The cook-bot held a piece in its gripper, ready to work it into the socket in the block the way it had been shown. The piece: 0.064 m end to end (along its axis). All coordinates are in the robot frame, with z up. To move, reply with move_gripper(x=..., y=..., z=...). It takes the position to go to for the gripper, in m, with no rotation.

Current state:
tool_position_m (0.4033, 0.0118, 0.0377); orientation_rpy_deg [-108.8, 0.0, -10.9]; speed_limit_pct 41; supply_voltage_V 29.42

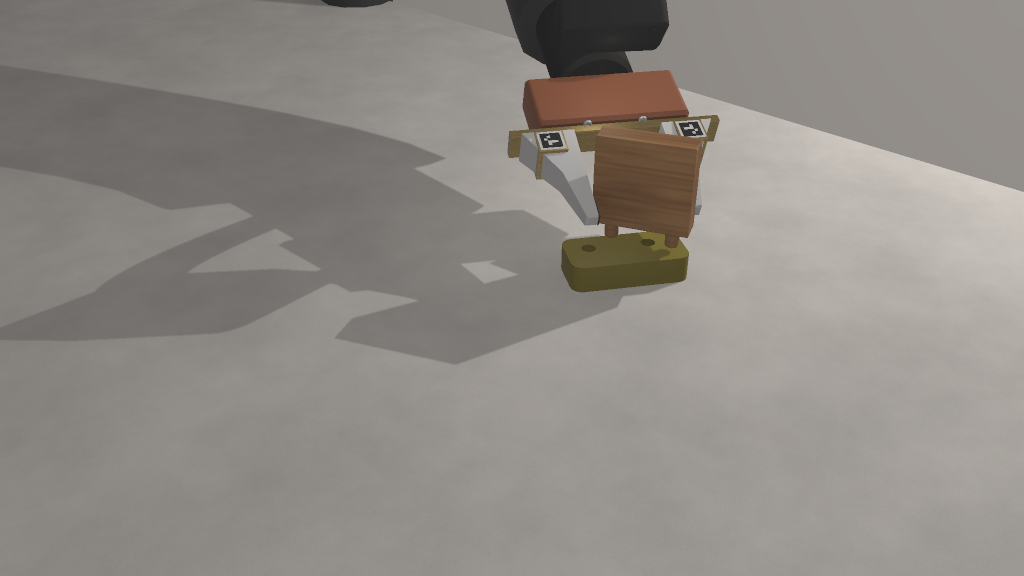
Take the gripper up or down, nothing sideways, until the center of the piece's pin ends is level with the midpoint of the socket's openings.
move_gripper(x=0.4033, y=0.0118, z=0.0346)
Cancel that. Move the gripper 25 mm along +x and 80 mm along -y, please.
move_gripper(x=0.4283, y=-0.0682, z=0.0377)
